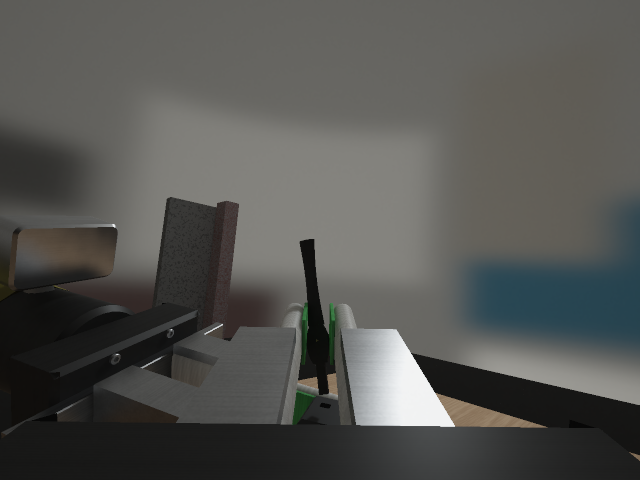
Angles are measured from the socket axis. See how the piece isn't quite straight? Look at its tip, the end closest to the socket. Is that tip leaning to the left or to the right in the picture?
Right
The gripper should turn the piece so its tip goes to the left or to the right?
So the tip goes to the left.
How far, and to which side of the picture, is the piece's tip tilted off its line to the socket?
9° to the right
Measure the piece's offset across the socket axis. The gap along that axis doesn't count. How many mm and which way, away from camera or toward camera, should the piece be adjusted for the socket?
1.6 mm away from the camera.
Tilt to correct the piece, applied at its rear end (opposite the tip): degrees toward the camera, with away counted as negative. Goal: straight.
24°
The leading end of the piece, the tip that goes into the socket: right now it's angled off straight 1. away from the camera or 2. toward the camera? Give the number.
2
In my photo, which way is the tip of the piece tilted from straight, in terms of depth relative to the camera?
Toward the camera
